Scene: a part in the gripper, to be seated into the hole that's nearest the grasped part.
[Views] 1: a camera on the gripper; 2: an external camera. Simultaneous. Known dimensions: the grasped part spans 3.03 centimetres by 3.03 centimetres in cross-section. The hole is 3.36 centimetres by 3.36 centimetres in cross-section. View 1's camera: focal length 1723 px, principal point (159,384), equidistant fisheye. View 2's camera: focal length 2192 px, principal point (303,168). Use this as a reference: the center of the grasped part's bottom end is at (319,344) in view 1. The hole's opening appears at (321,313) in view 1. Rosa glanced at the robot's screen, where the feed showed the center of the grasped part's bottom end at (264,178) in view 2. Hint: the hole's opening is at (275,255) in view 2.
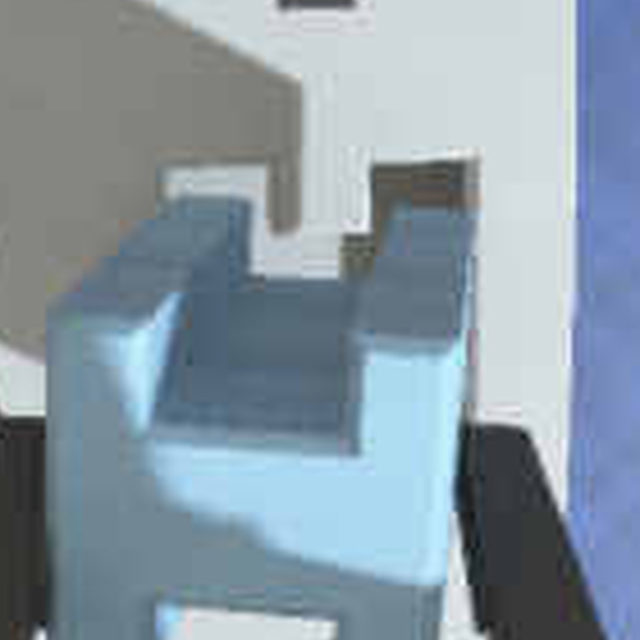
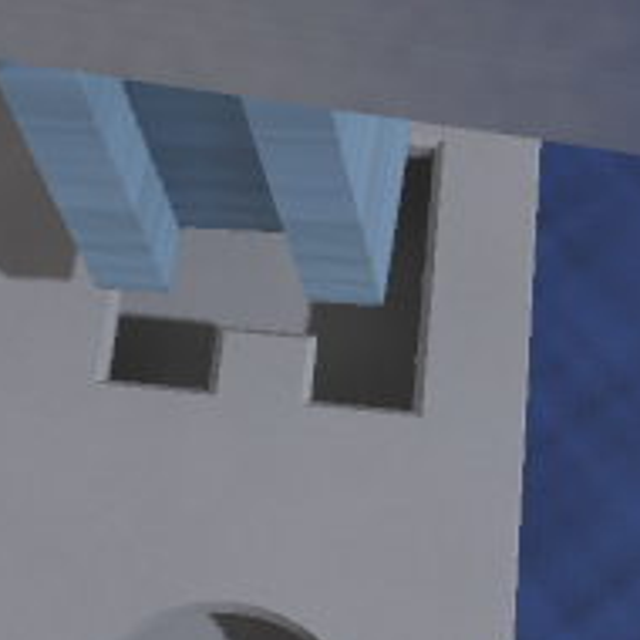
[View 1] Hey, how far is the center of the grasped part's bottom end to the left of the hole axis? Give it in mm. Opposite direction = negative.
1.3
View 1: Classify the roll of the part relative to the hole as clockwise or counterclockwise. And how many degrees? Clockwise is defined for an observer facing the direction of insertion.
clockwise, 3°
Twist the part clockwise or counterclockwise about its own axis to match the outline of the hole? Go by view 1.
counterclockwise
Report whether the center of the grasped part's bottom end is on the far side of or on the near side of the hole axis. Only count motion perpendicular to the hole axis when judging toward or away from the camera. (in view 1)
near side
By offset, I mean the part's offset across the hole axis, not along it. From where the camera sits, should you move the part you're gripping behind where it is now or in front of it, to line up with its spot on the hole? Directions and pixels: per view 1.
Behind
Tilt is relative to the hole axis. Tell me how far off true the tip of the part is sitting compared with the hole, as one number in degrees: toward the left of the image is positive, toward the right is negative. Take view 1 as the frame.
-10°
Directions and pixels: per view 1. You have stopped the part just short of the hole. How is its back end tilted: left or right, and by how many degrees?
Left, 10°
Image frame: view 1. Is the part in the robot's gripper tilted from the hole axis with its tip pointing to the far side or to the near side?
far side
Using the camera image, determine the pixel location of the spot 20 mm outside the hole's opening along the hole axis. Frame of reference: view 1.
(339,364)
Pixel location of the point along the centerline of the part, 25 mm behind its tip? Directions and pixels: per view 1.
(290,413)
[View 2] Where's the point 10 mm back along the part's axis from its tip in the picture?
(246,126)
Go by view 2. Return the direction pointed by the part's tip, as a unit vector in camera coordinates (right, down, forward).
[0.16, 0.54, 0.83]
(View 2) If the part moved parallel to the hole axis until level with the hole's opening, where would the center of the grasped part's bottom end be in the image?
(262,247)
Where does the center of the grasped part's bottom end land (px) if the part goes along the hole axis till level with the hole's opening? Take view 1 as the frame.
(307,306)
